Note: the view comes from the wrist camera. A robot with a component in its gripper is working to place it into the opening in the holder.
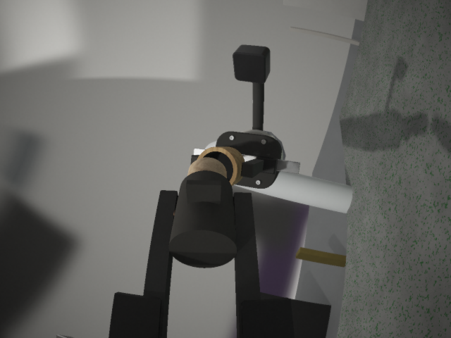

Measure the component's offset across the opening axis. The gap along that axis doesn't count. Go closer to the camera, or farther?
Farther.
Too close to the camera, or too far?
Too close.
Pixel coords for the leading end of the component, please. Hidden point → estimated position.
(207, 172)
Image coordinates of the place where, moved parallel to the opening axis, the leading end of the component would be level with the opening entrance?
(218, 169)
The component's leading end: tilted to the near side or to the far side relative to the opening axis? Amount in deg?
9° to the far side
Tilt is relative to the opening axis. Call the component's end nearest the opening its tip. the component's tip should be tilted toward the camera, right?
yes
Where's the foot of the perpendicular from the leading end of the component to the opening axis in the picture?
(203, 172)
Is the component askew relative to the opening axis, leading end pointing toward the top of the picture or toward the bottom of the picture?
Up
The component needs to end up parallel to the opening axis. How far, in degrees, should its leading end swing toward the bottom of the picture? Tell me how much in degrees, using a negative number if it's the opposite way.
33
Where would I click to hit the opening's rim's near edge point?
(232, 164)
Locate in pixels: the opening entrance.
(215, 169)
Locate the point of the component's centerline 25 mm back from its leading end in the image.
(205, 202)
